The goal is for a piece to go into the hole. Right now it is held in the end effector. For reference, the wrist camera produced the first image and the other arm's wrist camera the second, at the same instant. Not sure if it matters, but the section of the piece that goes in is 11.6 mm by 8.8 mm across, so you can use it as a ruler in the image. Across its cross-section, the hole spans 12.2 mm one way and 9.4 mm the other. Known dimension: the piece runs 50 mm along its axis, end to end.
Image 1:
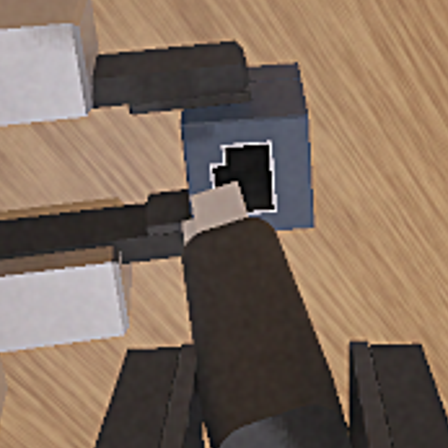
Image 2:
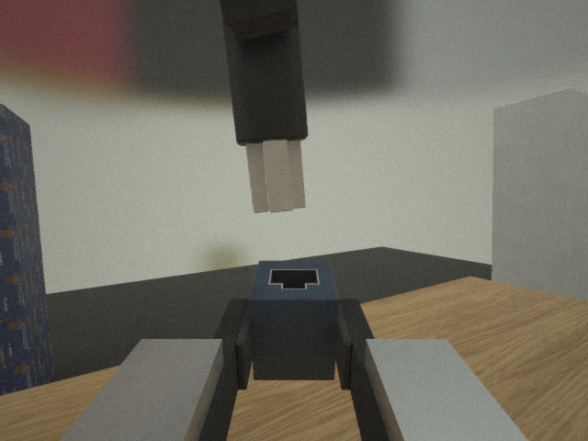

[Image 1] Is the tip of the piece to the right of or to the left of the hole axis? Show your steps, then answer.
Tip at (225, 224), hole at (249, 179)
Gap along the axis ≈ 19.6 mm
Pushed straight in, it lands at (226, 160)
Its miss has a component of 22.7 px to the left
Scale that way ≈ 6.23 px/mm
Offset = 22.7 / 6.23 = 3.6 mm
Answer: left
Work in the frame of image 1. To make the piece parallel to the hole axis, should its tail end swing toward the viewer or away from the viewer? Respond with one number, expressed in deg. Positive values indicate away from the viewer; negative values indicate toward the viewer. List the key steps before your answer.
If it were straight, the piece would be seen about 31° from end-on
It's seen about 26° from end-on
Its tail end leans 31 - 26 = 5° toward the viewer, so its tip points away from the viewer
Answer: 5
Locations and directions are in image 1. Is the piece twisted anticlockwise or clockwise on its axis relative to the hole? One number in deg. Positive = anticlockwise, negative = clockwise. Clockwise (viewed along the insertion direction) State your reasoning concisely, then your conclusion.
Across its tip, its midline runs from (194, 234) to (255, 214)
Matched to the hole, that would run from (193, 229) to (256, 220)
So it's rolled about 11° anticlockwise
Answer: 11
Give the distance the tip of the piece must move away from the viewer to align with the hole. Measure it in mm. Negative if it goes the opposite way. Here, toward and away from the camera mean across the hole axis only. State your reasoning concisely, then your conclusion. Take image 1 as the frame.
Image 1: tip at (225, 224), hole at (249, 179)
Image 2: tip at (278, 208), hole at (293, 276)
Let g be the gap along the axis, d the offset away from image 1's camera, and s the offset to the right in image 1
s ≈ -3.7 mm
In image 1 it looks 6.2 mm out along the axis: 0.47 g + 0.88 d + 0.03 s = 6.2
In image 2 it looks 15.5 mm out along the axis: 0.87 g - 0.04 d + 0.49 s = 15.5
Solving: g = 19.7 mm, d = -3.4 mm
Answer: 3.4
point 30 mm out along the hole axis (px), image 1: (253, 288)
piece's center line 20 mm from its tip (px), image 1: (244, 298)
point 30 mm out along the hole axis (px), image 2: (293, 161)
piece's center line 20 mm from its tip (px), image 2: (269, 118)
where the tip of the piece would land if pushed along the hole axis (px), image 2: (279, 283)
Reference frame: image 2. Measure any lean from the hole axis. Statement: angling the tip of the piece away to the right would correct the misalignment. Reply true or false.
false
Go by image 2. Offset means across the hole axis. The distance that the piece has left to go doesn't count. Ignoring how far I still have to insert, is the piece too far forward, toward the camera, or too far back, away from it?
It's too far forward.
